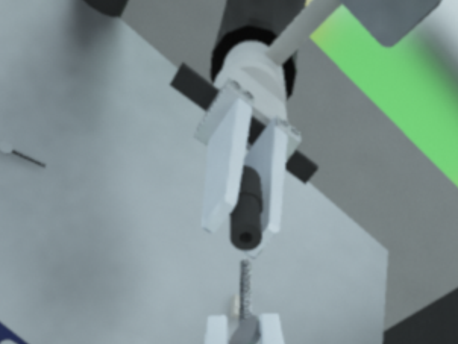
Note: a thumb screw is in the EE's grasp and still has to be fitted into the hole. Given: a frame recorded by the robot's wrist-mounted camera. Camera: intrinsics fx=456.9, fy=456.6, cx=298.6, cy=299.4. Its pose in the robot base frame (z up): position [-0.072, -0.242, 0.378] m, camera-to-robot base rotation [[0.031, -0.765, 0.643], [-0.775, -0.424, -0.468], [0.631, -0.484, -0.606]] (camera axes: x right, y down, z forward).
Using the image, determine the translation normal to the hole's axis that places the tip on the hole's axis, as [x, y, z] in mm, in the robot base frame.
[0.6, 1.8, 2.9]
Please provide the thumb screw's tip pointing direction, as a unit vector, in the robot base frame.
[0.99, 0.01, -0.16]
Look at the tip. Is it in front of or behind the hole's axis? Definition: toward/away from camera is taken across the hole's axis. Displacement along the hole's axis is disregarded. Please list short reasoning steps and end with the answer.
Tip at (245, 262), hole at (246, 237)
Gap along the axis ≈ 10.9 mm
Pushed straight in, it lands at (245, 245)
Its miss has a component of 7.9 px away from the viewer
Scale that way ≈ 2.27 px/mm
Offset = 7.9 / 2.27 = 3.5 mm
Answer: Behind
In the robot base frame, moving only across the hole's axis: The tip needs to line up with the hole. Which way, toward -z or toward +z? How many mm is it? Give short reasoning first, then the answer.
Move to the right ≈ 0.3 mm, along [0.13, -0.81, 0.57]
Move away from the viewer ≈ -3.5 mm, along [-0.17, -0.59, -0.79]
z: 0.3 × 0.57 + -3.5 × -0.79 = 2.9 mm
Answer: 2.9 mm +z
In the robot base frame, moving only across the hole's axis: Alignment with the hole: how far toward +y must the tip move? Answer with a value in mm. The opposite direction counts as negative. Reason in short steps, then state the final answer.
Move to the right ≈ 0.3 mm, along [0.13, -0.81, 0.57]
Move away from the viewer ≈ -3.5 mm, along [-0.17, -0.59, -0.79]
y: 0.3 × -0.81 + -3.5 × -0.59 = 1.8 mm
Answer: 1.8
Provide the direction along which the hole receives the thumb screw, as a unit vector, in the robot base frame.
[0.98, 0.00, -0.21]
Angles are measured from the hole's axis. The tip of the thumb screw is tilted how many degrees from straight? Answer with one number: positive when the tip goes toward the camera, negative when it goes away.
+3°
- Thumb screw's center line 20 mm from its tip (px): (245, 300)
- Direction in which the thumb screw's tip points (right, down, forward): [-0.08, -0.68, 0.73]
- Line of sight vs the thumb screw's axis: 38°
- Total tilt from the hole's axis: 3°
